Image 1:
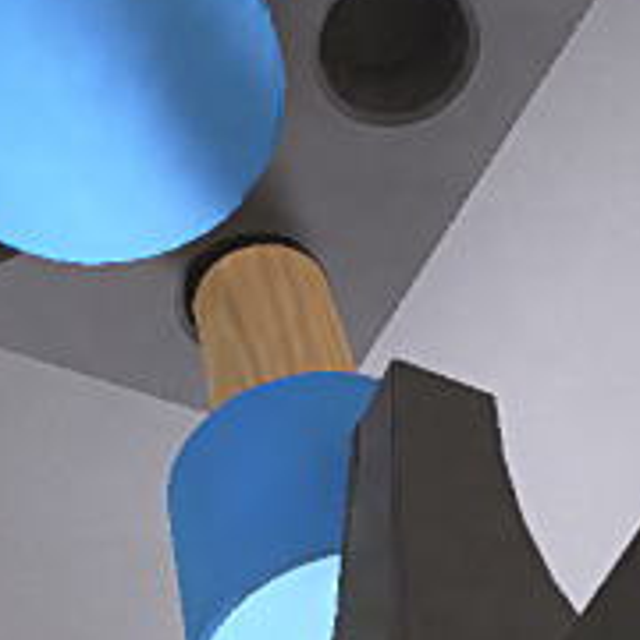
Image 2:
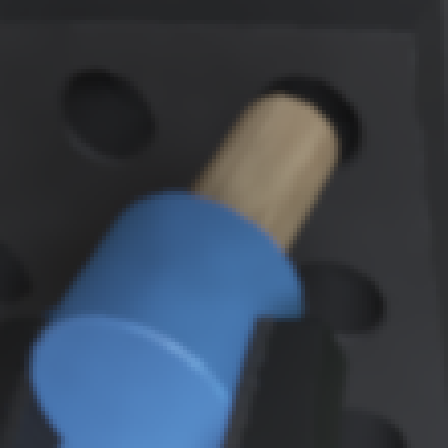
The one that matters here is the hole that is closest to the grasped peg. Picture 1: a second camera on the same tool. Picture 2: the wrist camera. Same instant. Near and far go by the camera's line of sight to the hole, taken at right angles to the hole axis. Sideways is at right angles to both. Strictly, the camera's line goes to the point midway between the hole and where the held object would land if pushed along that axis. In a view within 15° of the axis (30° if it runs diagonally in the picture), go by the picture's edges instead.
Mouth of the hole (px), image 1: [253, 299]
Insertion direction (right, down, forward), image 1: [-0.18, -0.60, 0.78]
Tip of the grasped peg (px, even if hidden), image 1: [260, 297]
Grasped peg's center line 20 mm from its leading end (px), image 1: [293, 420]
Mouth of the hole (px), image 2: [306, 128]
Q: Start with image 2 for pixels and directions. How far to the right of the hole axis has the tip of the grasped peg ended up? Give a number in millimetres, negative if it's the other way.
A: -1.2
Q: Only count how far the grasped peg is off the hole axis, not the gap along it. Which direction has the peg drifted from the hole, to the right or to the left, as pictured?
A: It has drifted to the left.
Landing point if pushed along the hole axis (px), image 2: [295, 128]
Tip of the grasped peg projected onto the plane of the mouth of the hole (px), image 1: [258, 286]
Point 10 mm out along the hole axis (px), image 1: [263, 356]
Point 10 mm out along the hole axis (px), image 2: [281, 174]
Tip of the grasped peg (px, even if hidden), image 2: [290, 137]
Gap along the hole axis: 1.9 mm
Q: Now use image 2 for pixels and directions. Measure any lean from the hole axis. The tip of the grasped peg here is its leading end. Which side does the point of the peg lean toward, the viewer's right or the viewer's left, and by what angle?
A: The viewer's right, 2°
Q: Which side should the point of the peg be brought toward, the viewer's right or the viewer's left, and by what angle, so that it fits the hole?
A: The viewer's left, 2°
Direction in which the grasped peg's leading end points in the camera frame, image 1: [-0.21, -0.59, 0.78]
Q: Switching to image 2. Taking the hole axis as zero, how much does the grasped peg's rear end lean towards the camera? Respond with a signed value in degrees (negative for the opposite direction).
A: 1
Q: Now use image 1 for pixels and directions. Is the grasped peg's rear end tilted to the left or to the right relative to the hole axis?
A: Right
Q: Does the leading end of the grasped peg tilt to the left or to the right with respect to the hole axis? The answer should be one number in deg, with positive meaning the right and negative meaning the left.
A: -2
